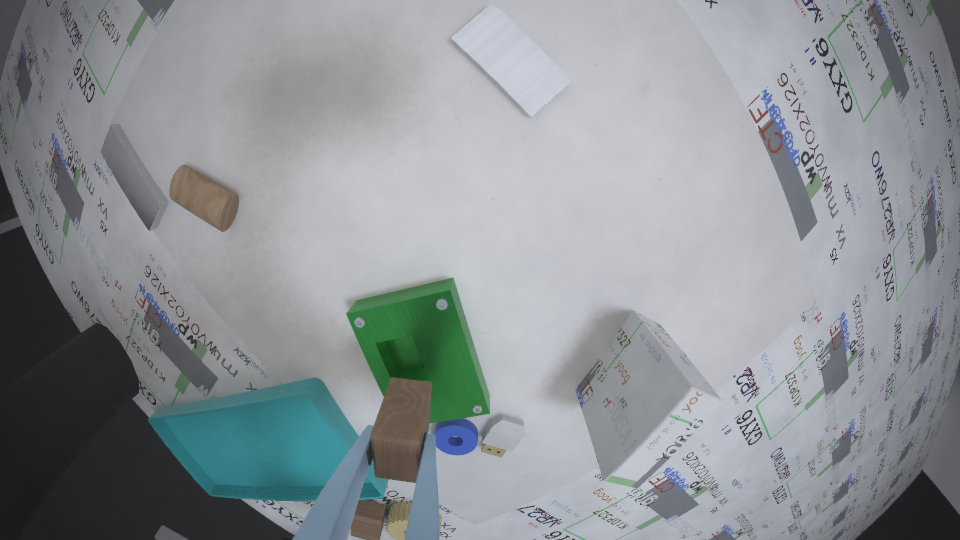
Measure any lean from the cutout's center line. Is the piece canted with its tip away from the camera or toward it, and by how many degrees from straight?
Tip away from the camera, 2.2°
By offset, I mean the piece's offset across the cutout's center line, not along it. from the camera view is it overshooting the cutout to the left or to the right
to the right
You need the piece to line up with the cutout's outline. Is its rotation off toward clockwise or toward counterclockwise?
It's off toward clockwise.
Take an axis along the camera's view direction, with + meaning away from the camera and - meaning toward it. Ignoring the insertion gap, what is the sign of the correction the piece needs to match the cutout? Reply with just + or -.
-
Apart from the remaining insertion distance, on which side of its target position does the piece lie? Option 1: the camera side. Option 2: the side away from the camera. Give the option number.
2
